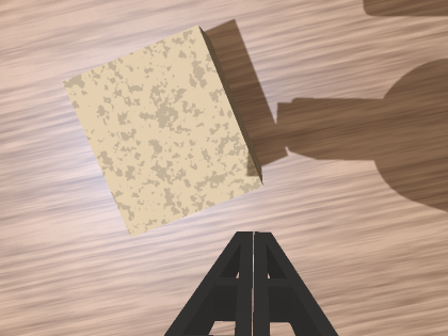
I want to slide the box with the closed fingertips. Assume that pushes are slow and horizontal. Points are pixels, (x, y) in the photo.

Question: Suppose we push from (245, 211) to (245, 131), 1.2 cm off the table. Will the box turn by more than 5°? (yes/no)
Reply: yes
